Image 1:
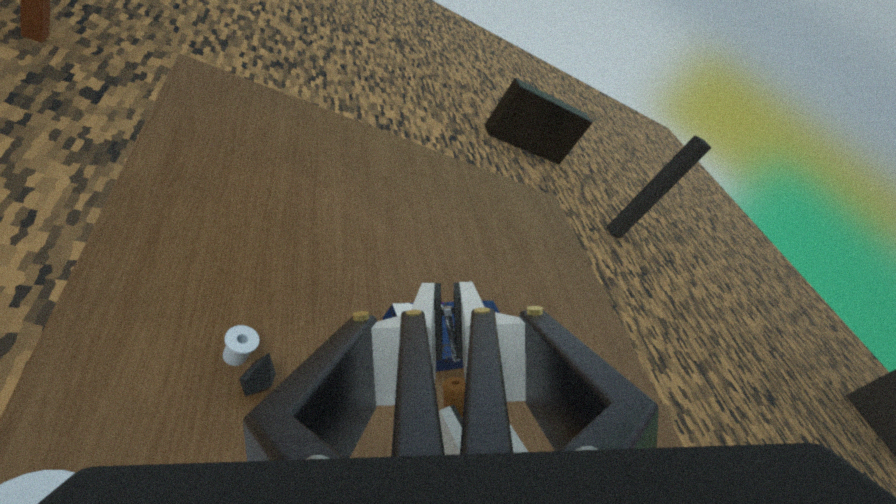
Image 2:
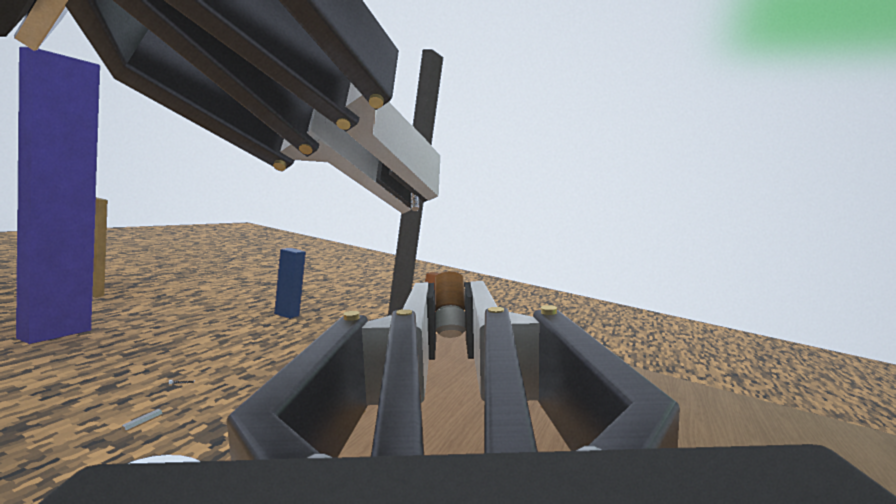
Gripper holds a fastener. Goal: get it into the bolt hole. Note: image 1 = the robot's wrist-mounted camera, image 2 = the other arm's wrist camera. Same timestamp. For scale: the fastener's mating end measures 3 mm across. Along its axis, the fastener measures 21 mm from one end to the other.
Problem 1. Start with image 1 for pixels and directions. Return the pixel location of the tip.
(456, 359)

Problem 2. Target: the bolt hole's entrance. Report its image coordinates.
(455, 382)

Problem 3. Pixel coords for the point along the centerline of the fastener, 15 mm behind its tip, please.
(449, 323)

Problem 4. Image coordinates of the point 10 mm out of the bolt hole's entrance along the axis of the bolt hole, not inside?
(455, 362)

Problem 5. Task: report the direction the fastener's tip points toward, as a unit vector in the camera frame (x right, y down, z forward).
[0.18, 0.97, 0.15]

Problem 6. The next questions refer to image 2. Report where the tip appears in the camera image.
(415, 208)

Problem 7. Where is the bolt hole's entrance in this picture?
(449, 277)

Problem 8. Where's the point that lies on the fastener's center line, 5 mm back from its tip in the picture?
(414, 199)

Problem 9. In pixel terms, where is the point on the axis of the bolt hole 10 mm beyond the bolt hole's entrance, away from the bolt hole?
(448, 255)

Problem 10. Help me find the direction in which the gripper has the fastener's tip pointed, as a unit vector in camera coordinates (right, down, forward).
[0.08, 0.77, -0.64]

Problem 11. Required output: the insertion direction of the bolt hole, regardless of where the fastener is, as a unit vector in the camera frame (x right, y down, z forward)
[0.02, 0.87, -0.50]

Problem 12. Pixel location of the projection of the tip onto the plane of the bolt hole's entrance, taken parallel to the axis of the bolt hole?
(414, 257)

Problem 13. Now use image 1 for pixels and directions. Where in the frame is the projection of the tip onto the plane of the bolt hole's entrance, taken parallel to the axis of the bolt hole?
(457, 410)

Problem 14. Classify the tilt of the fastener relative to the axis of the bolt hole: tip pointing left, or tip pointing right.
Right

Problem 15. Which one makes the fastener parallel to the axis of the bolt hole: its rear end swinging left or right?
Right

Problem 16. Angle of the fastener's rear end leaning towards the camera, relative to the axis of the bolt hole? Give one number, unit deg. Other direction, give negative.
-6

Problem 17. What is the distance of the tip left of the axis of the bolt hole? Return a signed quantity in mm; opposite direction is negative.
-0.6

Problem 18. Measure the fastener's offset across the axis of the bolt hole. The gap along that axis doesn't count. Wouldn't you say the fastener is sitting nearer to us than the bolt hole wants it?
Yes

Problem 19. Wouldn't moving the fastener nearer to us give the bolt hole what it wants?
No
